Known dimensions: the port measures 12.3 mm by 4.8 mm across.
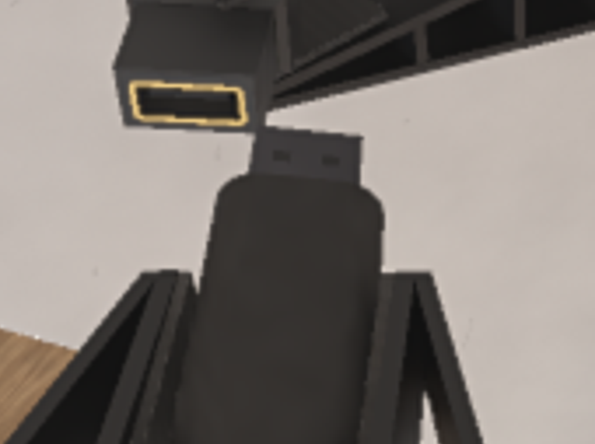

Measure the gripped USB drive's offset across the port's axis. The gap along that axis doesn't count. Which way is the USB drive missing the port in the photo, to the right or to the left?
It's missing it to the right.
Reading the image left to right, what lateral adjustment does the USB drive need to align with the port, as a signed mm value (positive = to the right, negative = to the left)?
-14.4 mm
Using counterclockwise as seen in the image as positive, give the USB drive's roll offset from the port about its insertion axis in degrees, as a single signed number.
-6
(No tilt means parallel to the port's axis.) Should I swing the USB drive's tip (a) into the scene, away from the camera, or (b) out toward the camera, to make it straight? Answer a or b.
b
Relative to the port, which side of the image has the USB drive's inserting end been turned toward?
Left
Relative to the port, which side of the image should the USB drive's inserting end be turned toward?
Right
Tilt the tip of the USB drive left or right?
Right
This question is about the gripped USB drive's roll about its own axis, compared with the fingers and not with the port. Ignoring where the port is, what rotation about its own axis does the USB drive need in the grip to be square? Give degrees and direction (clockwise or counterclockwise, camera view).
10° counterclockwise
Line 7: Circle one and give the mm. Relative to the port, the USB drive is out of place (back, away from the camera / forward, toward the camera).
Forward, toward the camera, 8.1 mm
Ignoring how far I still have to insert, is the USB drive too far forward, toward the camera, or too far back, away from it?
It's too far forward.
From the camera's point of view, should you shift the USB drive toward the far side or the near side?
The far side
